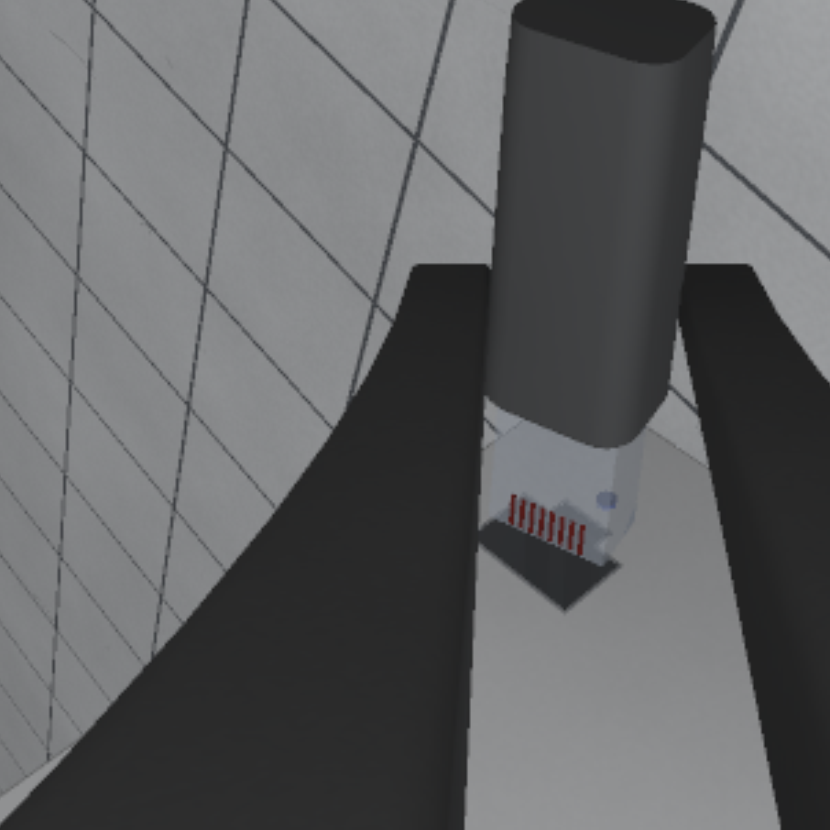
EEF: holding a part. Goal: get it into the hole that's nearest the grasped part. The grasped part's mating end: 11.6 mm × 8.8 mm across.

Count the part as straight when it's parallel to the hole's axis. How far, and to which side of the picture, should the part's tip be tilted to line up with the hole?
4° to the right
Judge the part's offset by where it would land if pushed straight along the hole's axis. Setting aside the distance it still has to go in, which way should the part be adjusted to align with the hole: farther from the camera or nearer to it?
Farther
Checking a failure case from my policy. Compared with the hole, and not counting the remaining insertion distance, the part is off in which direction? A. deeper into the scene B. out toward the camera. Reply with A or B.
B
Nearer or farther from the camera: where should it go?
farther
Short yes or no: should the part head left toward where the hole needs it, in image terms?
Yes
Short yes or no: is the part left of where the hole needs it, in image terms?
No
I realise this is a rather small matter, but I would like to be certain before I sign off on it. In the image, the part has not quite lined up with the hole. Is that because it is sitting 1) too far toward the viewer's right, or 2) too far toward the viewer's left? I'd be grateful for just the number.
1
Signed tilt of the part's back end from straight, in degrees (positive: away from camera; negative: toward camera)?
+3°
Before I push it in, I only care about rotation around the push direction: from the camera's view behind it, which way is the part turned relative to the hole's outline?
Counterclockwise
